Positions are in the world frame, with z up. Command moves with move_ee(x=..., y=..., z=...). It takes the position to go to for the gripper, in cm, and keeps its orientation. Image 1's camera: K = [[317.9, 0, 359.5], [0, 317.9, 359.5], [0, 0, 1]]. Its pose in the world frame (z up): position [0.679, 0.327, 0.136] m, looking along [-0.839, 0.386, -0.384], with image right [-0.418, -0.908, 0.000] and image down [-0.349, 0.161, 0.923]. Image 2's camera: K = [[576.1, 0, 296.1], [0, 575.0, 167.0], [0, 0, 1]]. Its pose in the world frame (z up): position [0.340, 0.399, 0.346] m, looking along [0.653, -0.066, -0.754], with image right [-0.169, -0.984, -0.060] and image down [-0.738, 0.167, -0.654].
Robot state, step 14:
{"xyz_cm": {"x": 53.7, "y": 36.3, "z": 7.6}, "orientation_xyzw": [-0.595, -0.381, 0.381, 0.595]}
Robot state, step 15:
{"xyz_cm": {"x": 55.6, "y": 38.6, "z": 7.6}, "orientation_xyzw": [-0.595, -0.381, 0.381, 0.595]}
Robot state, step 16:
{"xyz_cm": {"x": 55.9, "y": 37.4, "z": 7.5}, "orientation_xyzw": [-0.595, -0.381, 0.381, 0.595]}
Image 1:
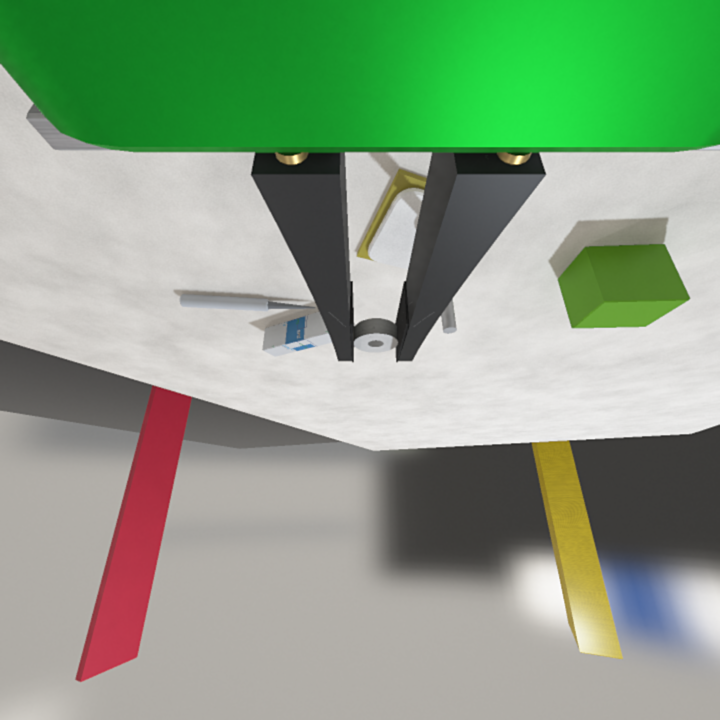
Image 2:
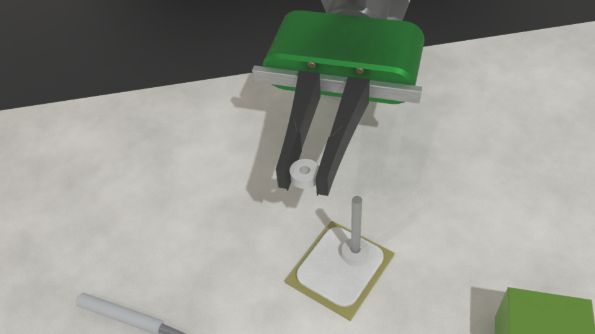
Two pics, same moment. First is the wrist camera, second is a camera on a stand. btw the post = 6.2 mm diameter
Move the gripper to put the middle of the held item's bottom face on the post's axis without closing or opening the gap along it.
move_ee(x=53.8, y=34.6, z=7.5)
